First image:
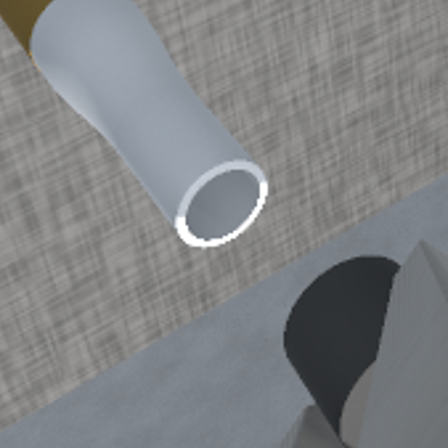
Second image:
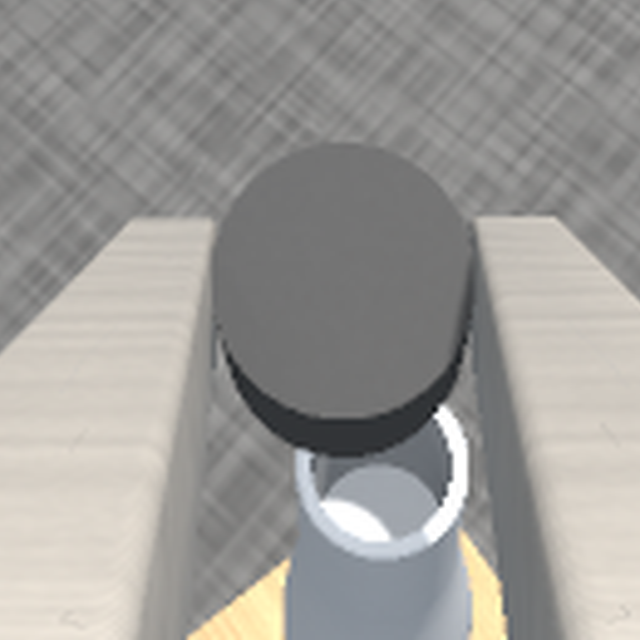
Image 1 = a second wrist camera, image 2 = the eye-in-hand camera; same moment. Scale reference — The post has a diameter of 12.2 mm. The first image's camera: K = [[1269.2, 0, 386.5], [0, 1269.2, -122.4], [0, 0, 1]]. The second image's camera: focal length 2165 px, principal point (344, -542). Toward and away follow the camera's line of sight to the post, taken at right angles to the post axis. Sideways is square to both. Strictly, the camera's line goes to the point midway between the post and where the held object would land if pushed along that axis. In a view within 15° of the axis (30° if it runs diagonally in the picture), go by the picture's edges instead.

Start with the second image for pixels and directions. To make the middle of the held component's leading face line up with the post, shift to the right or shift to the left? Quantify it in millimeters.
right, 2.6 mm
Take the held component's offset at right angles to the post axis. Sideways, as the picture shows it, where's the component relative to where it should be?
Too far left
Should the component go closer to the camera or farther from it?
Closer
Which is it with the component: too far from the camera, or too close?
Too far from the camera, 1.1 mm.
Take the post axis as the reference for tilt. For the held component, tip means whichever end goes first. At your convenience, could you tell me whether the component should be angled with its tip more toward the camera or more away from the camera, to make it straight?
Toward
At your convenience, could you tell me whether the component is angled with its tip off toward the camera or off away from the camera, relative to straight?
Away
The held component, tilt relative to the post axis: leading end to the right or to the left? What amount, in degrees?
right, 0.1 deg
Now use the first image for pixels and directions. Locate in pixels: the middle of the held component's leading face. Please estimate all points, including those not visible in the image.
(347, 315)
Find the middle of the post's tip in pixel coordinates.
(223, 205)
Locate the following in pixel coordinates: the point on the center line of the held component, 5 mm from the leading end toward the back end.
(369, 345)
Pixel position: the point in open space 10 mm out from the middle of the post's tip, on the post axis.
(265, 257)
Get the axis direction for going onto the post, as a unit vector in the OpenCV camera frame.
[-0.57, -0.40, 0.72]
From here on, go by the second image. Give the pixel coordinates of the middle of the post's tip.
(382, 464)
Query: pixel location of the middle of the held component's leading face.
(344, 326)
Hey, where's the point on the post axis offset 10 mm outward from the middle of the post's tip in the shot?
(383, 416)
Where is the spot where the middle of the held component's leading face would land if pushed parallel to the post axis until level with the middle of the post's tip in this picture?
(345, 446)
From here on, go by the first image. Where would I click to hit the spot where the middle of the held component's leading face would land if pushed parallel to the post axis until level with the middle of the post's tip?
(242, 189)
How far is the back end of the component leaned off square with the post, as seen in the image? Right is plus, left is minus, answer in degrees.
-2.9°
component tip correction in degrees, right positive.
-2.9
